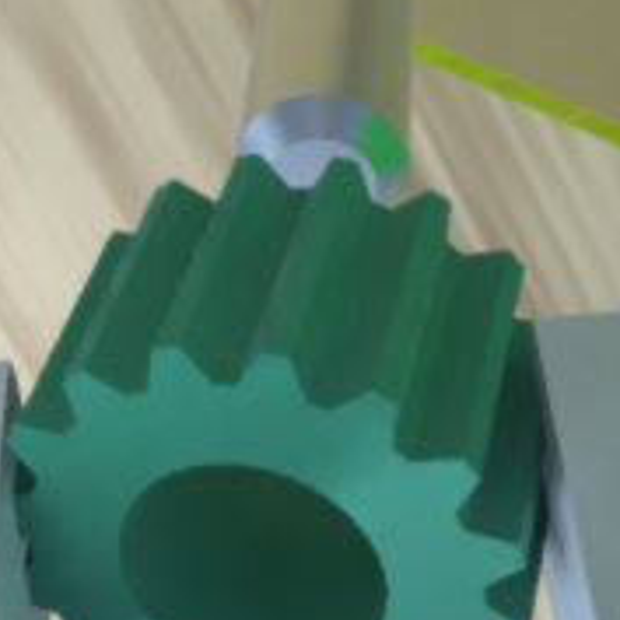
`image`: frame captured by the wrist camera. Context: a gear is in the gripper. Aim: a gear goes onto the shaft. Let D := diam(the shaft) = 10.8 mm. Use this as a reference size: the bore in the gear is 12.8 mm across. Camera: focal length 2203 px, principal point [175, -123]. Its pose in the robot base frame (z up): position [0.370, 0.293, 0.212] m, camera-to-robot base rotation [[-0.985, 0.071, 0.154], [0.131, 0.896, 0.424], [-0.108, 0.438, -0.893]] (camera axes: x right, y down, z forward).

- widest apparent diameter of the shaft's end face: 113 px
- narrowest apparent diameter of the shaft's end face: 93 px

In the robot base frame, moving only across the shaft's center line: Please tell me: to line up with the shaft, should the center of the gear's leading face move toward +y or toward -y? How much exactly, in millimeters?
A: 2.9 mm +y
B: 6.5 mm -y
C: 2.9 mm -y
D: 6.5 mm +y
A

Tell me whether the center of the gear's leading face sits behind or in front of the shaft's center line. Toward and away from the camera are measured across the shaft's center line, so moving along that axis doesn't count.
in front

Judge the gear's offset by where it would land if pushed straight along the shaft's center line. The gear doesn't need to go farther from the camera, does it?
Yes, it does.

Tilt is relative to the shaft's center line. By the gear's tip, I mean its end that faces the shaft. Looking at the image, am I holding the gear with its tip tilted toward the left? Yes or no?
No
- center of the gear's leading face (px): [321, 361]
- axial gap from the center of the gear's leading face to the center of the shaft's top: 20.5 mm

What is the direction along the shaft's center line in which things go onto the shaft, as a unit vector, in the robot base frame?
[0.00, 0.00, -1.00]

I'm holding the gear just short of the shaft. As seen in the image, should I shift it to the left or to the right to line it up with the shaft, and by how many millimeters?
To the left, 0.8 mm

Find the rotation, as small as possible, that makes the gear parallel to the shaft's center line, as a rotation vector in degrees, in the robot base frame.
[-1, -9, 0]
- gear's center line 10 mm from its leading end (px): [278, 490]
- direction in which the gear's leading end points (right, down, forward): [0.26, -0.43, 0.86]
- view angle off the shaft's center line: 34°

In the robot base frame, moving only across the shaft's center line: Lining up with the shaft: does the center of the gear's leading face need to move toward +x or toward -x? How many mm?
1.3 mm +x
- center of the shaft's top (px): [320, 186]

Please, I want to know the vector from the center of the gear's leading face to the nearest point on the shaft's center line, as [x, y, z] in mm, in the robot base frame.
[1.3, 2.9, 0.0]
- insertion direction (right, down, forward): [0.11, -0.44, 0.89]
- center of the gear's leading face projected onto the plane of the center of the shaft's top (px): [337, 146]
